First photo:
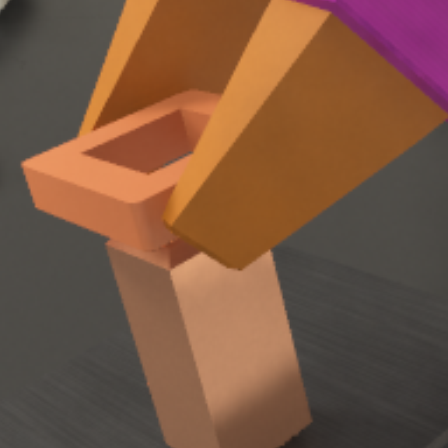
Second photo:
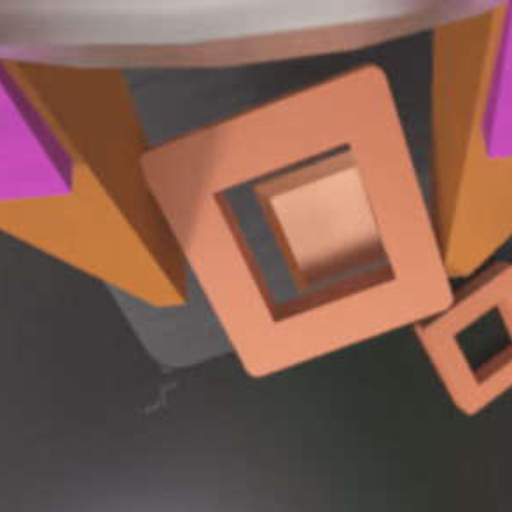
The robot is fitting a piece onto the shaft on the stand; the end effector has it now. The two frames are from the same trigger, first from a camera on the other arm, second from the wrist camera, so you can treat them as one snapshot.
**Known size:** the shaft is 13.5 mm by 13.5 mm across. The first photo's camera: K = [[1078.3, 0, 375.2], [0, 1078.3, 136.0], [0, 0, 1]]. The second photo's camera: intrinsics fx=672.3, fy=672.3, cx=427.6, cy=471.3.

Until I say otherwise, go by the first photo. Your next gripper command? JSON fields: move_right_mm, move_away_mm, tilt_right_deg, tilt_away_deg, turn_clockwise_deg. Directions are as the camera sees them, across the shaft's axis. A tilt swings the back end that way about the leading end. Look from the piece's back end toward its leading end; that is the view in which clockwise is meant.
{"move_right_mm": -0.8, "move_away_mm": -2.5, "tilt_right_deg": 0, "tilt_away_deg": 0, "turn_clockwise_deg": 0}

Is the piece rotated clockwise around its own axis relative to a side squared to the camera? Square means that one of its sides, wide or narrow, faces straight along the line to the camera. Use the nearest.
no

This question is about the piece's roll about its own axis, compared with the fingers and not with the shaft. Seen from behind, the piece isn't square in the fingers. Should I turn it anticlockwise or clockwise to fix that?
clockwise

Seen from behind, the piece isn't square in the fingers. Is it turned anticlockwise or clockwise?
anticlockwise

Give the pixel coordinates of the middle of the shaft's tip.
(180, 219)

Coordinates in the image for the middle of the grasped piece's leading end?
(177, 184)

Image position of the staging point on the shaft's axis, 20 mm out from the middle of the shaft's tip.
(136, 59)

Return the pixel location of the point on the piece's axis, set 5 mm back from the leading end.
(167, 145)

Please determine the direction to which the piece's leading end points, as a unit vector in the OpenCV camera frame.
[0.17, 0.91, 0.36]

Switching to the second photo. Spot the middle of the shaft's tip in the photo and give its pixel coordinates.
(330, 227)

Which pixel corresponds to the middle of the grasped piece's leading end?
(309, 224)

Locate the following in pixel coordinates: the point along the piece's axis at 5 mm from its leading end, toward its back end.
(309, 236)

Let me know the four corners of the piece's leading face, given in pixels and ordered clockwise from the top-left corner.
(146, 147), (376, 59), (446, 289), (255, 358)

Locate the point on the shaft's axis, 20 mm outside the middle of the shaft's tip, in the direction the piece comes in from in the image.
(335, 282)

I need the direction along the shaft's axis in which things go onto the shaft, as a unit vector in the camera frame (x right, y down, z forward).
[-0.14, -0.56, 0.82]

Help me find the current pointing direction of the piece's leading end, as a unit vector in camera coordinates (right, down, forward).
[-0.14, -0.56, 0.82]

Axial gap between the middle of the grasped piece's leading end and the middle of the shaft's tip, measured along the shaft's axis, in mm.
3.4 mm

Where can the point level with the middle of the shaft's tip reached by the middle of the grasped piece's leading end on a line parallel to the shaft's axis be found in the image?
(309, 217)

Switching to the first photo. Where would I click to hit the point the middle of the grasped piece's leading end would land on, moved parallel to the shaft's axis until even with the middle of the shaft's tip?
(184, 209)

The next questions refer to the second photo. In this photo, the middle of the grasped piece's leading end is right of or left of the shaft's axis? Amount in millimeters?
left, 2.3 mm

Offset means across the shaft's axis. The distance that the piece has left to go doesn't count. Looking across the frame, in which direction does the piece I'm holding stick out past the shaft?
To the left.
